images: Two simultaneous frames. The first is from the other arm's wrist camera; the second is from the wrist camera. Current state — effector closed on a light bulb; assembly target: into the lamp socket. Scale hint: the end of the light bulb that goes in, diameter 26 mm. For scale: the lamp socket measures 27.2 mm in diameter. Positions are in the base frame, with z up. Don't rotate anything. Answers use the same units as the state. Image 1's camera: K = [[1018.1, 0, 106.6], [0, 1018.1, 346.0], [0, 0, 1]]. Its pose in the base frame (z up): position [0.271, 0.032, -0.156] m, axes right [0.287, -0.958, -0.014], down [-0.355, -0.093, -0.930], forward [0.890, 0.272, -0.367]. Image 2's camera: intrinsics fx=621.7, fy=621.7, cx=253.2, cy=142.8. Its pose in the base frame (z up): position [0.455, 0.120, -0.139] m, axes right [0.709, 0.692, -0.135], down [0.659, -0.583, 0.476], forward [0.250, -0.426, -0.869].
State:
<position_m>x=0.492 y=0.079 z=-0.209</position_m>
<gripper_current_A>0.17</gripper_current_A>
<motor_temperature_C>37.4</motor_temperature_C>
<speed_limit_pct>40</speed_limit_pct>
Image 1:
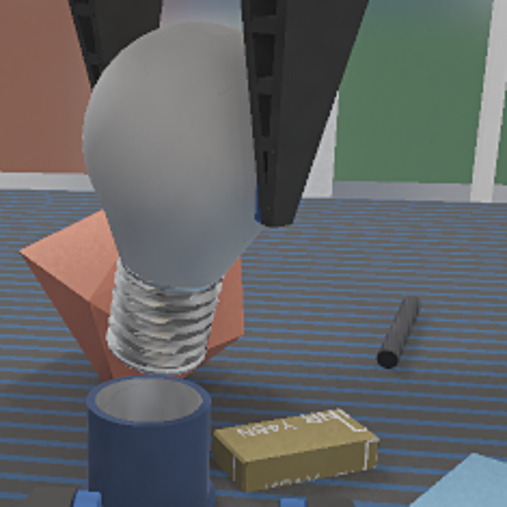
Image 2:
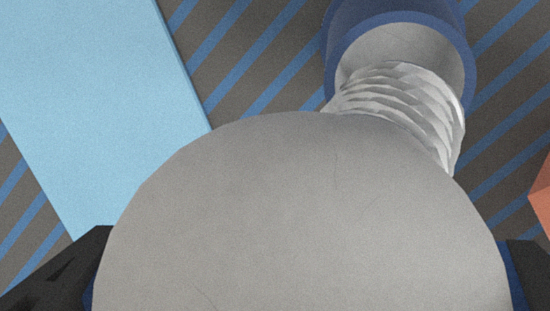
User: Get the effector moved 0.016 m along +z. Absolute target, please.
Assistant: x=0.492 y=0.079 z=-0.193
